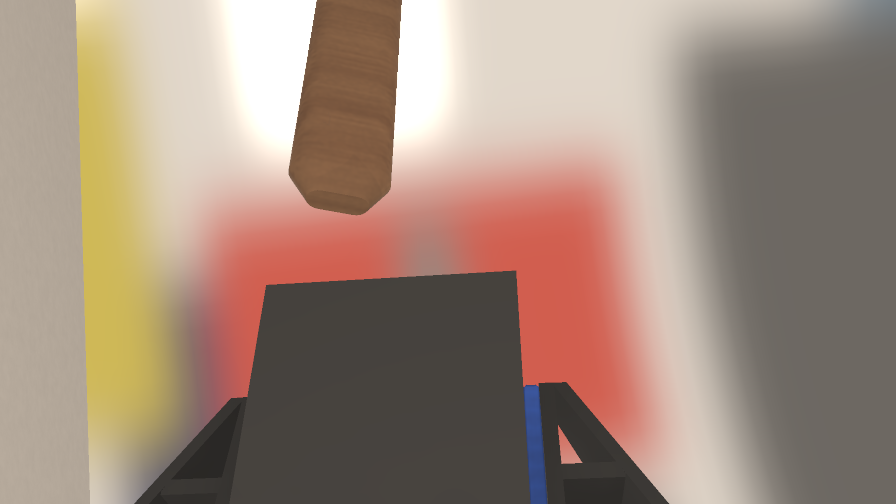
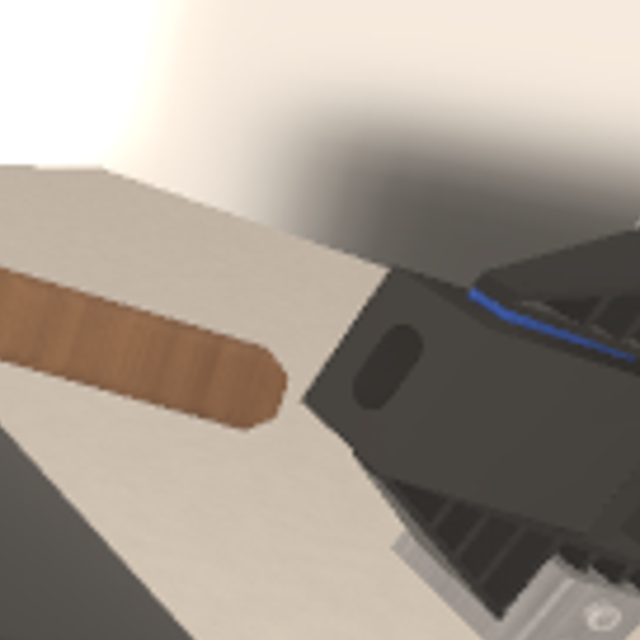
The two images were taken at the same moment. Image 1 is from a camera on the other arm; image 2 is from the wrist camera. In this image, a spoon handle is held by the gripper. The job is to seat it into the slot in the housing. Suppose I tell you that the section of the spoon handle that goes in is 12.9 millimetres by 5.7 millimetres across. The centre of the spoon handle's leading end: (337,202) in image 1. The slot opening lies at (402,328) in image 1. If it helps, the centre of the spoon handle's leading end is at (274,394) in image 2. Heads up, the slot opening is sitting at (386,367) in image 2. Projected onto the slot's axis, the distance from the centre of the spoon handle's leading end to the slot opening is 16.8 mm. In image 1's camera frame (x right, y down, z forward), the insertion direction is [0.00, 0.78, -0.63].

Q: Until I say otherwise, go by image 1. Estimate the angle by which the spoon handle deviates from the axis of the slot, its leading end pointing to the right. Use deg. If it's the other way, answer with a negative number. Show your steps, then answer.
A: Leading end at (337,202)
30 mm back along its center line: (354,47)
If it were straight, that would be at (354,47)
The difference has a component of 0.0 px to the left
At about 7.0 px/mm, that's 0.0 / 7.0 = 0.0 mm
Its tail end leans asin(0.0 / 30) = 0° that way
Answer: 0
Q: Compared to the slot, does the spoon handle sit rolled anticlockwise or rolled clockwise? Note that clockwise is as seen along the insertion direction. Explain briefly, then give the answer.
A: Across its leading end, its midline runs from (306,197) to (368,208)
Matched to the slot, that would run from (306,204) to (368,200)
So it's rolled about 21° anticlockwise
Answer: anticlockwise
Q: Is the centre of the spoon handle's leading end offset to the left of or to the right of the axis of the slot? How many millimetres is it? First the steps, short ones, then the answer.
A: Leading end at (337,202), slot at (402,328)
Gap along the axis ≈ 16.8 mm
Pushed straight in, it lands at (324,316)
Its miss has a component of 78.2 px to the left
Scale that way ≈ 9.08 px/mm
Offset = 78.2 / 9.08 = 8.6 mm
Answer: left, 8.6 mm
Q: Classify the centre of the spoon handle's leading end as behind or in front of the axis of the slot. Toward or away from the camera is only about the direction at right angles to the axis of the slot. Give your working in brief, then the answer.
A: Image 1: leading end at (337,202), slot at (402,328)
Image 2: leading end at (274,394), slot at (386,367)
Let g be the gap along the axis, d the offset away from image 1's camera, and s the offset to the right in image 1
s ≈ -8.6 mm
In image 1 it looks 14.9 mm out along the axis: 0.83 g - 0.55 d - 0.03 s = 14.9
In image 2 it looks 11.6 mm out along the axis: 0.7 g + 0.7 d - 0.08 s = 11.6
Solving: g = 16.8 mm, d = -1.2 mm
Answer: in front
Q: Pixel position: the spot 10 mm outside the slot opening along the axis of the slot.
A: (405,258)
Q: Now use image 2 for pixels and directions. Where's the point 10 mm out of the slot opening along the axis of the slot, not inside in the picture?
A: (330,350)
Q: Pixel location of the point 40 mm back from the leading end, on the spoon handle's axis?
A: (35,324)
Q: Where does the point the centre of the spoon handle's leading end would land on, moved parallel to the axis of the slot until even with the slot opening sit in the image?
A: (369,423)
